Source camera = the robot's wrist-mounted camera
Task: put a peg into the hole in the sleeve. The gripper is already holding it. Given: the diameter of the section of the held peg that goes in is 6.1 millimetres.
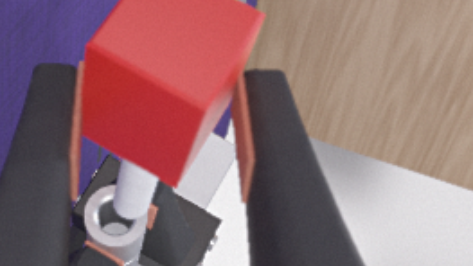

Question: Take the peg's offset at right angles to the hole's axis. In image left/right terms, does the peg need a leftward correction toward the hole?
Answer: Yes
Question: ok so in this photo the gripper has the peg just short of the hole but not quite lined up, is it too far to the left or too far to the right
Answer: too far to the right
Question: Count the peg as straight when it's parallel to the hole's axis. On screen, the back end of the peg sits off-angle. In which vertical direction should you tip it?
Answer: Down
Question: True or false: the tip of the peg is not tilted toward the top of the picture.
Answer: True
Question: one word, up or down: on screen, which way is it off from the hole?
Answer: up
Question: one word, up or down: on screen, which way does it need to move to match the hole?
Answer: down
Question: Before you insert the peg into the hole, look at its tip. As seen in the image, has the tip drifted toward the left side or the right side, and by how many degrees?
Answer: The left side, 5 degrees
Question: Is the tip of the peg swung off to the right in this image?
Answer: No.
